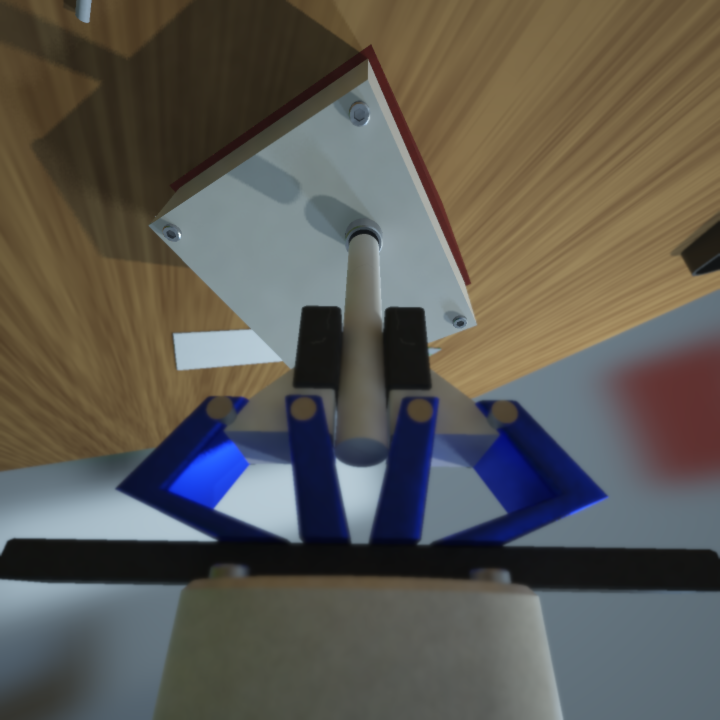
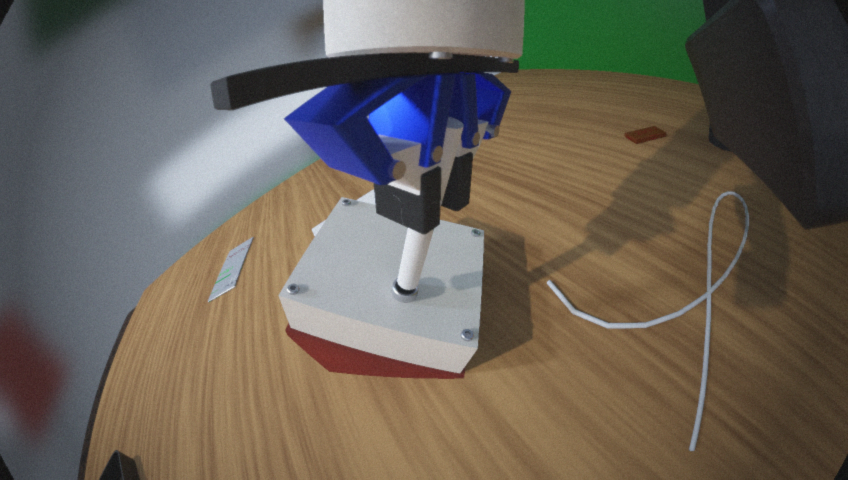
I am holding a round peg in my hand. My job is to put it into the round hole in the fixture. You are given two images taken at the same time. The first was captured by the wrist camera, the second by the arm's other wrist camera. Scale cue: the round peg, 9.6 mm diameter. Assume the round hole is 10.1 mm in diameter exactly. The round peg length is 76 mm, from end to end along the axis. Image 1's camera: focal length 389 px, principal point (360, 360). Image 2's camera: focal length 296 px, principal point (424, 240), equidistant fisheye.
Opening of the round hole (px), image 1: (363, 243)
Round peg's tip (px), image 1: (363, 248)
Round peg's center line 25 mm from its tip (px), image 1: (363, 292)
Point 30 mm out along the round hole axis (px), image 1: (362, 299)
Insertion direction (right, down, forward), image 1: [0.01, -0.72, 0.70]
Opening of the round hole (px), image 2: (405, 285)
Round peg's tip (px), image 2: (408, 281)
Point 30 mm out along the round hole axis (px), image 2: (414, 239)
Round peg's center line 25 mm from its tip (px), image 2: (417, 242)
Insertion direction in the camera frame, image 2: [-0.16, 0.72, 0.67]
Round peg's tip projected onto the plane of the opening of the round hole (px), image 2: (406, 286)
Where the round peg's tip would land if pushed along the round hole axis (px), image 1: (363, 241)
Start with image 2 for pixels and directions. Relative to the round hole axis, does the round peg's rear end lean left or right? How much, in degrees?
1.9° right
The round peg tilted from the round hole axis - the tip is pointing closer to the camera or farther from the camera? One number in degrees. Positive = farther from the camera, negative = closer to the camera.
1.2
